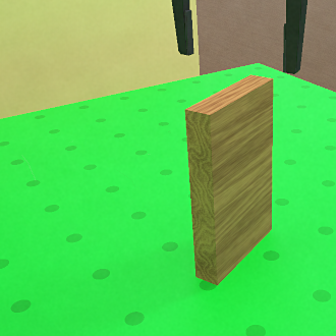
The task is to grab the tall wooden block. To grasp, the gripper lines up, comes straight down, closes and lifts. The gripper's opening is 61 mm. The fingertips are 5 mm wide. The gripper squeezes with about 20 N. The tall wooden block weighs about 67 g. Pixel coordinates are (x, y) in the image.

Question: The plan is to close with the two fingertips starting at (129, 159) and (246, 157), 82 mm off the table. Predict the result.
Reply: A finger catches its edge, and pushes it aside.
